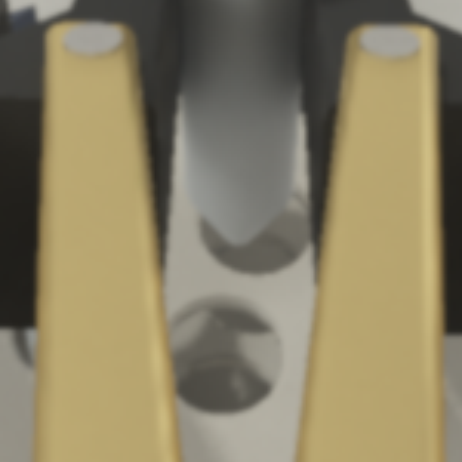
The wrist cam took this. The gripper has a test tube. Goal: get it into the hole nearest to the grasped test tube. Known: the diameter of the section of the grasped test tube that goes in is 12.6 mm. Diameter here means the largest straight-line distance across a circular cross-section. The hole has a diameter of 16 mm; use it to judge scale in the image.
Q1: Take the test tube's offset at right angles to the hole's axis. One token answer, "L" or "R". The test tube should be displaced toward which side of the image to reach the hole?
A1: L
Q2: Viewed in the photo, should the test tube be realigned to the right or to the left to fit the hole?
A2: Left
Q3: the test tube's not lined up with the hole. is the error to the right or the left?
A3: to the right
